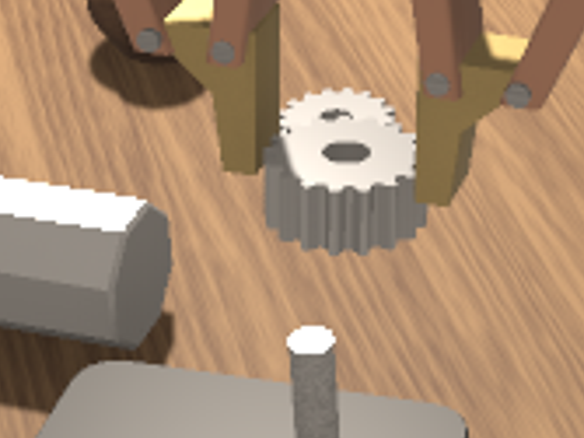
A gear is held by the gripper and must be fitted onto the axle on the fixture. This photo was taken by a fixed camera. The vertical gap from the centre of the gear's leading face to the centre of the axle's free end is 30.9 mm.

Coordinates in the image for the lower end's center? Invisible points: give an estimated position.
(345, 215)
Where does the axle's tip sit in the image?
(311, 340)
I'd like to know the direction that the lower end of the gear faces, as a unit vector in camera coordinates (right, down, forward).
[-0.02, 0.93, 0.38]
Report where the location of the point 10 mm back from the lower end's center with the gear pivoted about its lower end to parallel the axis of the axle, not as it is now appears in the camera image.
(343, 171)
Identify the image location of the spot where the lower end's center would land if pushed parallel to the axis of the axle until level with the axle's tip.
(353, 345)
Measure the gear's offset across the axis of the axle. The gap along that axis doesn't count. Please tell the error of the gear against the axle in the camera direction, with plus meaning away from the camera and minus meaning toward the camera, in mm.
-2.7 mm
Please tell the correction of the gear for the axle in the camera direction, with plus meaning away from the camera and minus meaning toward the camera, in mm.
+2.7 mm
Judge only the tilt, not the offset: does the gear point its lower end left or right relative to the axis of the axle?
left
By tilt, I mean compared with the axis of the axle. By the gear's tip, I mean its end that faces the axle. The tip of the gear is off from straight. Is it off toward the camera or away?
toward
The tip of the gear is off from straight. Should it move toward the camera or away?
away
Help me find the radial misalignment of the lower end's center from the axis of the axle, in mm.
8.8 mm
